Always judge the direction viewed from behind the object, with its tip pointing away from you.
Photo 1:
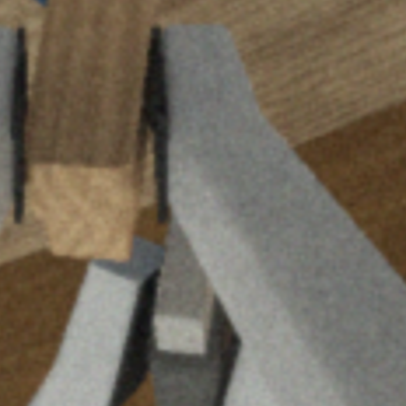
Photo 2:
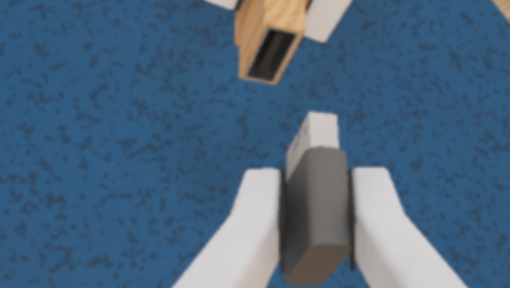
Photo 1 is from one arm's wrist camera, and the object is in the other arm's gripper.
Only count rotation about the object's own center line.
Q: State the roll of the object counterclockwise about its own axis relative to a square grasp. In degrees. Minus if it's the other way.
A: -17

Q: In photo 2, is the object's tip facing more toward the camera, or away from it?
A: away
